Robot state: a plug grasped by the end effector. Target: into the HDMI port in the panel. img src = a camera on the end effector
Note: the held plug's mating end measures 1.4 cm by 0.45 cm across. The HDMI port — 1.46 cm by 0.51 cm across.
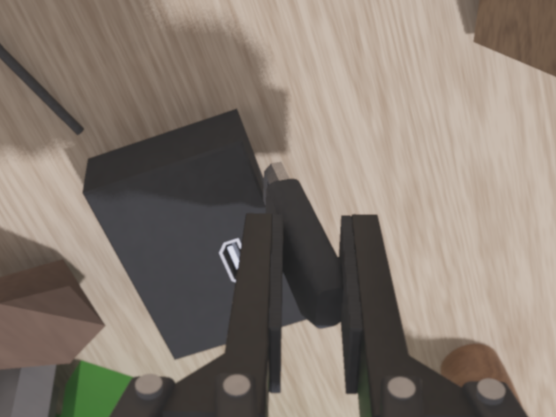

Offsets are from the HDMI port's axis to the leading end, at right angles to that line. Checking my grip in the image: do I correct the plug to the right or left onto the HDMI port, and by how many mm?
Left, 12.5 mm
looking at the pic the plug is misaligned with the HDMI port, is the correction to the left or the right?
to the left
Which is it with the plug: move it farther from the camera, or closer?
Move it farther from the camera, 24.8 mm.
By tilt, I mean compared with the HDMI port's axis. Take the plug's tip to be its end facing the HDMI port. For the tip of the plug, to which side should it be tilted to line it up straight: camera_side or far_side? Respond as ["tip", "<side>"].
["tip", "far_side"]
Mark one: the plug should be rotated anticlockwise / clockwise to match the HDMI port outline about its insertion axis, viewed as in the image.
anticlockwise
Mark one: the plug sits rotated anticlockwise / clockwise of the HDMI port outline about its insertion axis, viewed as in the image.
clockwise
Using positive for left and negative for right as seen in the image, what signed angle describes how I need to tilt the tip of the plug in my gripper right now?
-9°
